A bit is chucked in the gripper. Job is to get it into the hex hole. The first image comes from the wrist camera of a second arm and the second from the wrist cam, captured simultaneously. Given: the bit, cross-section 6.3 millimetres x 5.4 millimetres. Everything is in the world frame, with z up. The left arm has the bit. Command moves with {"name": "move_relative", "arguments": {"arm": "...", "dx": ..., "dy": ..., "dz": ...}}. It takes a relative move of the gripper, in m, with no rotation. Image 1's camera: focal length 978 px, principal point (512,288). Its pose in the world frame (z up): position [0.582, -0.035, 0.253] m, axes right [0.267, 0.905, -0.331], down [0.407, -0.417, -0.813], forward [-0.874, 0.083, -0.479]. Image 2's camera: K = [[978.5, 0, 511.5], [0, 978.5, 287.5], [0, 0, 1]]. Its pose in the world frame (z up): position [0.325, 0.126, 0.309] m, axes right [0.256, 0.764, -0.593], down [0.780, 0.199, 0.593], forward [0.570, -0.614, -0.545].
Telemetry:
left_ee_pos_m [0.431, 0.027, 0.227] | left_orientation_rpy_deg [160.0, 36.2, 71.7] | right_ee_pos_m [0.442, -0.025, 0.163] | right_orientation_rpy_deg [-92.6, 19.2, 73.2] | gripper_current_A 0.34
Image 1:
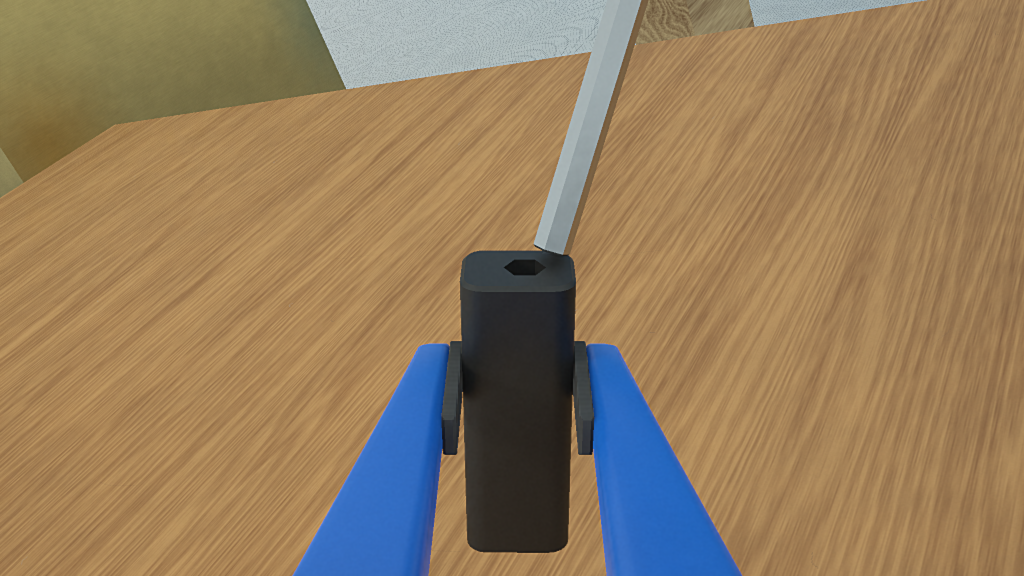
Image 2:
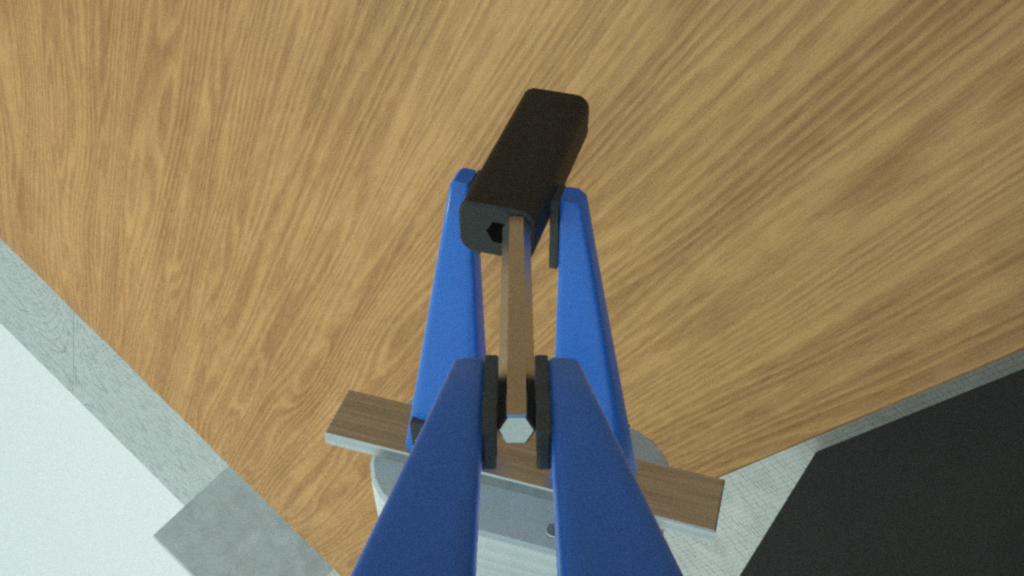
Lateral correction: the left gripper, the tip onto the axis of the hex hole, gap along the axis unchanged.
{"name": "move_relative", "arguments": {"arm": "left", "dx": 0.002, "dy": -0.005, "dz": 0.002}}
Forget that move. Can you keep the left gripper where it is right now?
{"name": "move_relative", "arguments": {"arm": "left", "dx": 0.000, "dy": 0.000, "dz": 0.000}}
